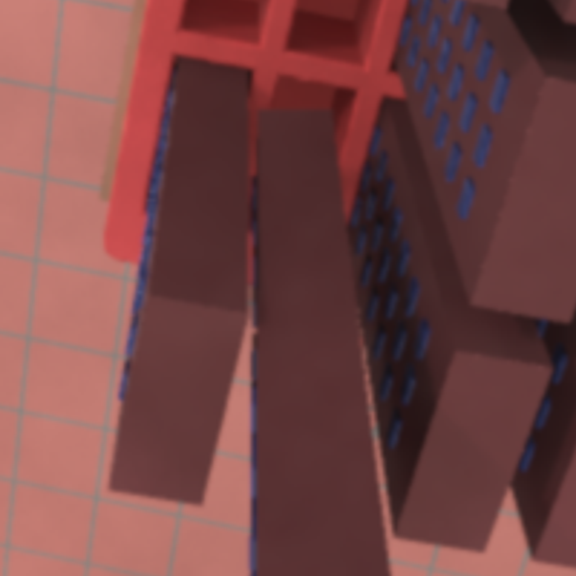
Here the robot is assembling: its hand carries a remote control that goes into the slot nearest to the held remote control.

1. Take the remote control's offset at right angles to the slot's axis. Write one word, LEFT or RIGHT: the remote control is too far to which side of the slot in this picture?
LEFT
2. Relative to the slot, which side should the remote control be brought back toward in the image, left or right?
Right
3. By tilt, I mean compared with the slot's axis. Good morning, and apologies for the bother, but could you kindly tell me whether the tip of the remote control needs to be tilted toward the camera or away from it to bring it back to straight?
Away
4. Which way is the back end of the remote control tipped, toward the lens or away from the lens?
Away from the lens
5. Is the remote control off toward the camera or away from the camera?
toward the camera
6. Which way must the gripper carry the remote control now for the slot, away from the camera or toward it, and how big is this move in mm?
Away from the camera, 2.4 mm.
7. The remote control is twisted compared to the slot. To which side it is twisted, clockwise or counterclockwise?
Counterclockwise
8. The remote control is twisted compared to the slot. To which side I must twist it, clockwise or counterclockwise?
Clockwise
